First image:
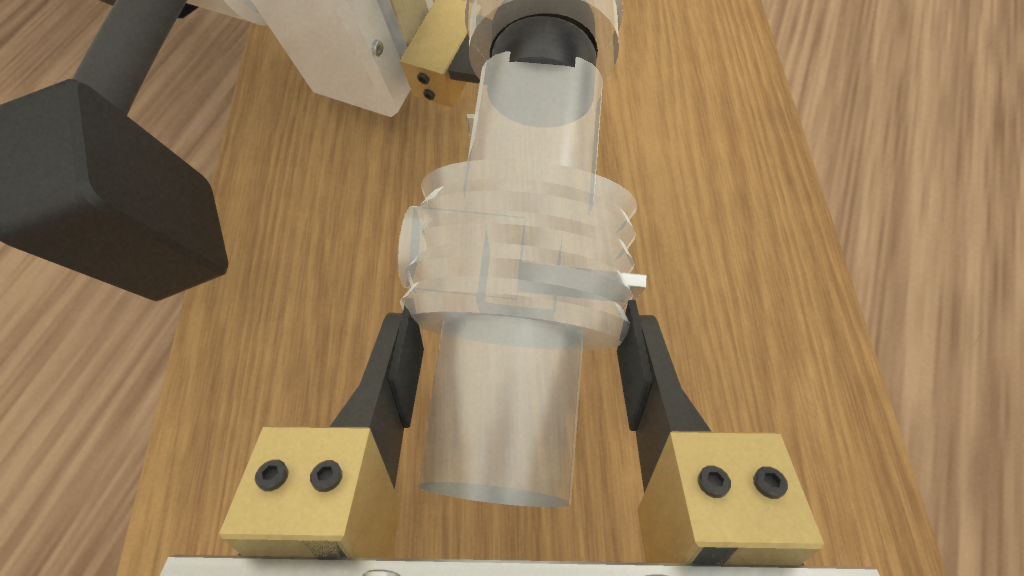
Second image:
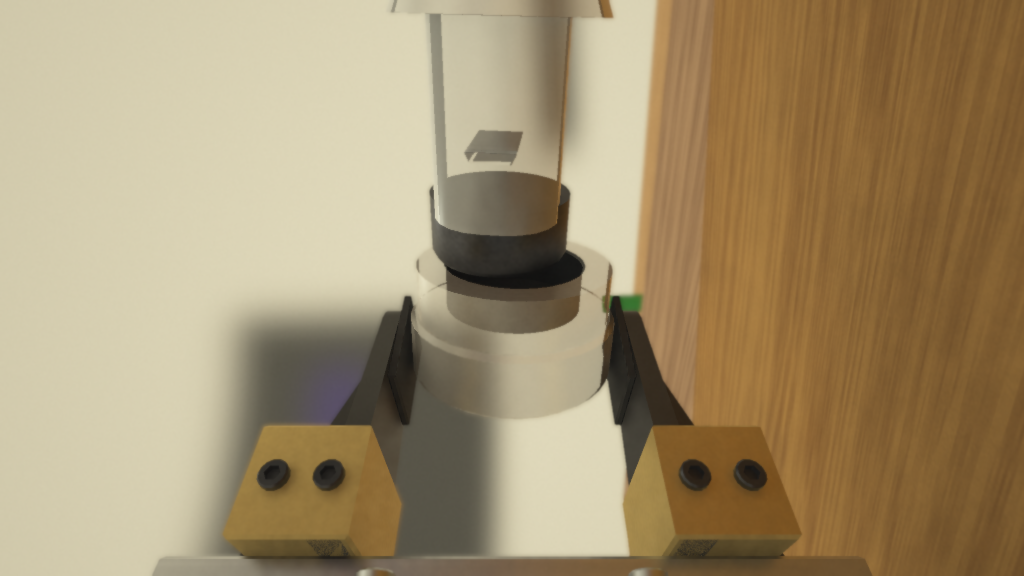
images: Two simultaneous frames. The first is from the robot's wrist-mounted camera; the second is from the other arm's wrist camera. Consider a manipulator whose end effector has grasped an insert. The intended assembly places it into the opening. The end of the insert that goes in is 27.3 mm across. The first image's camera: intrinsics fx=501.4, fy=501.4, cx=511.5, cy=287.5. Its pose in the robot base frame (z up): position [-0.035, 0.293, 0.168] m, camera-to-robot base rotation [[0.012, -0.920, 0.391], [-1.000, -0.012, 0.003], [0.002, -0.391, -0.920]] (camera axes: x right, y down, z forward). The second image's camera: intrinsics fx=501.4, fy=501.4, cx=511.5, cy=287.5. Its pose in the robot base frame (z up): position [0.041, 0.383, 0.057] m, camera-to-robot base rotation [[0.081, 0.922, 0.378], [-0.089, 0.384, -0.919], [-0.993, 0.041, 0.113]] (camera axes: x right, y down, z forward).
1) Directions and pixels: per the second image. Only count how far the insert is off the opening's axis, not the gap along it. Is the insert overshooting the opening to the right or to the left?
left

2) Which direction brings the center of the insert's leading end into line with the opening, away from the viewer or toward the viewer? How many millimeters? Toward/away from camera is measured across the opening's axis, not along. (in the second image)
0.4 mm toward

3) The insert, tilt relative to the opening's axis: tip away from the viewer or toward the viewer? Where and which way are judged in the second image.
Away
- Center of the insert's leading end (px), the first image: [544, 56]
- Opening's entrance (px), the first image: [543, 57]
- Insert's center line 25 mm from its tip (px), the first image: [535, 138]
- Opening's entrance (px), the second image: [514, 261]
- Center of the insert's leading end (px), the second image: [499, 248]
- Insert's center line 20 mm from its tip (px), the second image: [500, 150]
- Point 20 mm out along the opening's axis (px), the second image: [517, 162]
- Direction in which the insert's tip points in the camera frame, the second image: [-0.02, 0.88, 0.48]
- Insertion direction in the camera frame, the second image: [-0.03, 0.92, 0.39]
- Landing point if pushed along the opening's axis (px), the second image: [499, 260]
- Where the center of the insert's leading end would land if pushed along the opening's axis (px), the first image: [544, 48]

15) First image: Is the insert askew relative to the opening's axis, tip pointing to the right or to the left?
Right

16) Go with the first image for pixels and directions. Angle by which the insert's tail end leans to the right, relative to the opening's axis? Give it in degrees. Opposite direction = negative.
-6
